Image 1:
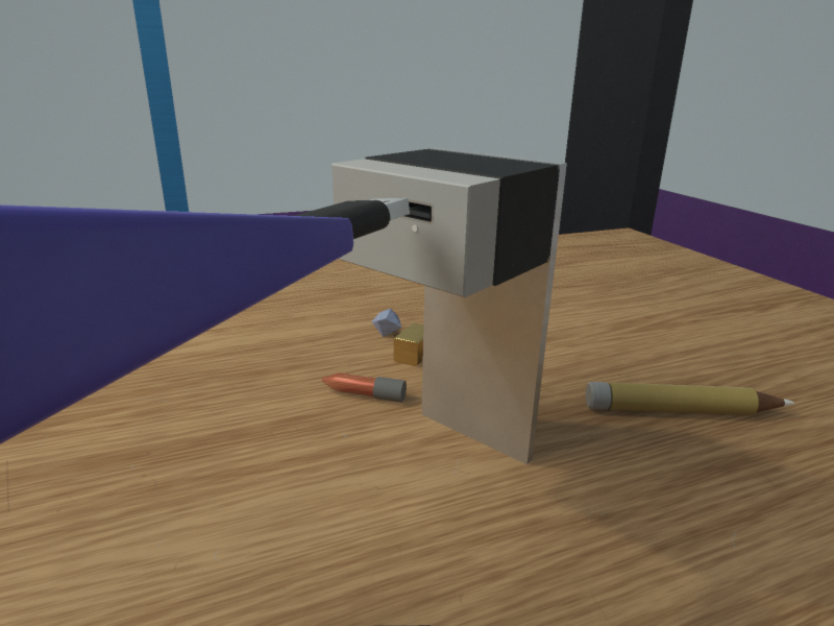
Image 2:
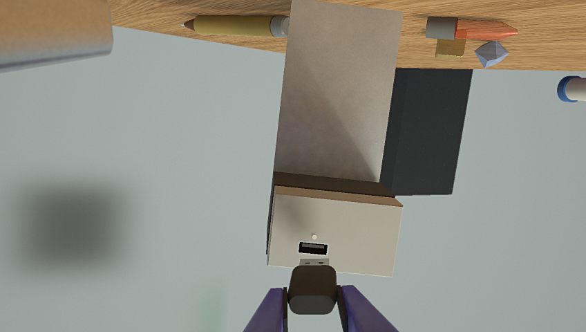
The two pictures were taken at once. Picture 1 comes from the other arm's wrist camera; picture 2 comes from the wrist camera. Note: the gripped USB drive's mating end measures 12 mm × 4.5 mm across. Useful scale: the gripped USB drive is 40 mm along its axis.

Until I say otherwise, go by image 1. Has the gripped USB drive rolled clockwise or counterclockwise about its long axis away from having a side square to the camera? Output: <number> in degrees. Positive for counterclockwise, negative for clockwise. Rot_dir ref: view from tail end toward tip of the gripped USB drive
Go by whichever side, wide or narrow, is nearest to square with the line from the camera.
-13

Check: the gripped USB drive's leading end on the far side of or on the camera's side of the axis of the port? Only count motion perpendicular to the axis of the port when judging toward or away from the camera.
camera's side

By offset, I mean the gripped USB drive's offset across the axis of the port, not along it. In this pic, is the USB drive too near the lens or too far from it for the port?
Too near

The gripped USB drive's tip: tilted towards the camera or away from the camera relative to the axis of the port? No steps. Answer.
away

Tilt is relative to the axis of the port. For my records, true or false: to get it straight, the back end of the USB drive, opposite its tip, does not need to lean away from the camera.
False

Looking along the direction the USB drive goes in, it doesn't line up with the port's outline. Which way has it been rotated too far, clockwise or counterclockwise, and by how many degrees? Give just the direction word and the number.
counterclockwise 9

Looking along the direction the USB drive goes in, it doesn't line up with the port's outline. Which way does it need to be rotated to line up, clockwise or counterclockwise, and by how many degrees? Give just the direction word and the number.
clockwise 9

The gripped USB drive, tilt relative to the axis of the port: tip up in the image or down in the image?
up

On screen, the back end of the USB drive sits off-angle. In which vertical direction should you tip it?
Up
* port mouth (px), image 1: (415, 210)
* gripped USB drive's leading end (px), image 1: (391, 206)
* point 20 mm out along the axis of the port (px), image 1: (368, 222)
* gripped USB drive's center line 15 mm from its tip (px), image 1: (358, 216)
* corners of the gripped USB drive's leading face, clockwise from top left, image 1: (374, 198), (408, 197), (410, 213), (376, 214)
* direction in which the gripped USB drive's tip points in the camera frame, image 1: [0.55, -0.33, 0.77]
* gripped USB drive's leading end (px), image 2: (314, 263)
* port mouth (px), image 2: (313, 248)
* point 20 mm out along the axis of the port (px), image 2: (317, 265)
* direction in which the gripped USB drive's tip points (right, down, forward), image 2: [0.07, -0.13, 0.99]
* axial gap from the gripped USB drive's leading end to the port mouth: 10.2 mm
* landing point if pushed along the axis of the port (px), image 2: (312, 255)
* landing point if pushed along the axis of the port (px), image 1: (415, 200)

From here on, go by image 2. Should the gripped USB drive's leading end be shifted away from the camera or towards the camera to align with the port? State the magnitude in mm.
towards, 2.8 mm

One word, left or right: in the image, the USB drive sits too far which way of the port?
left

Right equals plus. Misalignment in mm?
-0.8 mm
